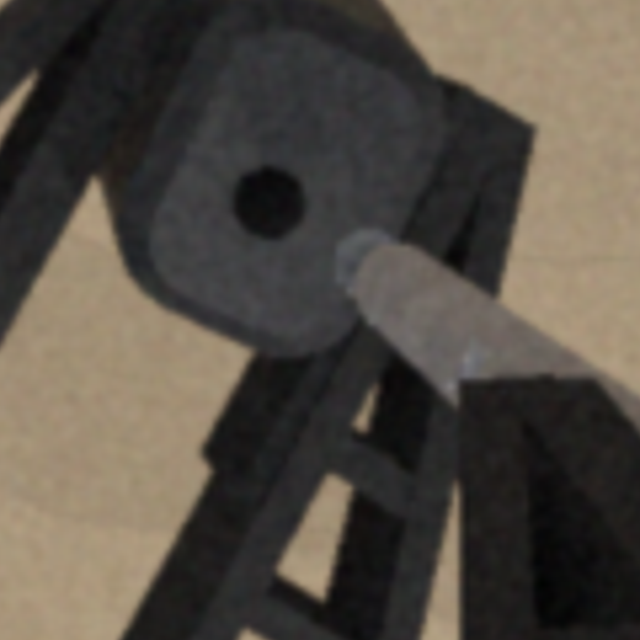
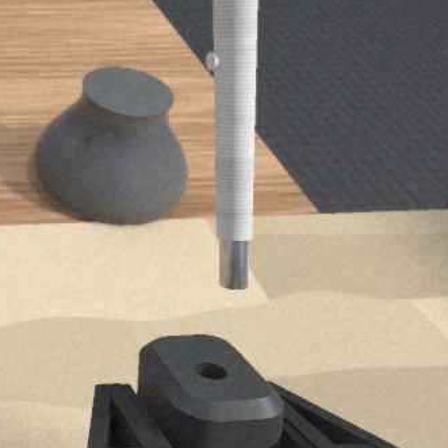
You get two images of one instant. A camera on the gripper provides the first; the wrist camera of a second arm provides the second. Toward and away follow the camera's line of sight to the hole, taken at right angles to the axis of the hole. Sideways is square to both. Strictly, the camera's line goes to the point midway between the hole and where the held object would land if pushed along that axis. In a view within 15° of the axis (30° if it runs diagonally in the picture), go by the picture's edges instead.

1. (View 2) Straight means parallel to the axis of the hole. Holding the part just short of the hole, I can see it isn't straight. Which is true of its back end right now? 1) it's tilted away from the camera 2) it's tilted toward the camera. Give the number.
1
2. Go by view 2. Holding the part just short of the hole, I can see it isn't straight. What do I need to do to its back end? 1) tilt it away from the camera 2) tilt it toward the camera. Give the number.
2
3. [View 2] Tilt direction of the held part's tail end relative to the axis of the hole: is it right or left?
Left
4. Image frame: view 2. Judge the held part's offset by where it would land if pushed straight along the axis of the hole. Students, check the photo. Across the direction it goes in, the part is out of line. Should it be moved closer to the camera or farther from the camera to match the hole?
Closer
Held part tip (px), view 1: (368, 264)
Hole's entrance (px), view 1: (268, 202)
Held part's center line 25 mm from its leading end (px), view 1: (492, 364)
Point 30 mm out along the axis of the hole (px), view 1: (353, 388)
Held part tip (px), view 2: (233, 285)
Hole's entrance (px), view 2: (210, 370)
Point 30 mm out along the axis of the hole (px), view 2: (226, 160)
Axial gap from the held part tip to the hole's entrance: 11 mm
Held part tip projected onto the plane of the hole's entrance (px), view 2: (227, 362)
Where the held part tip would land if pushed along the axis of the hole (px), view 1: (334, 200)
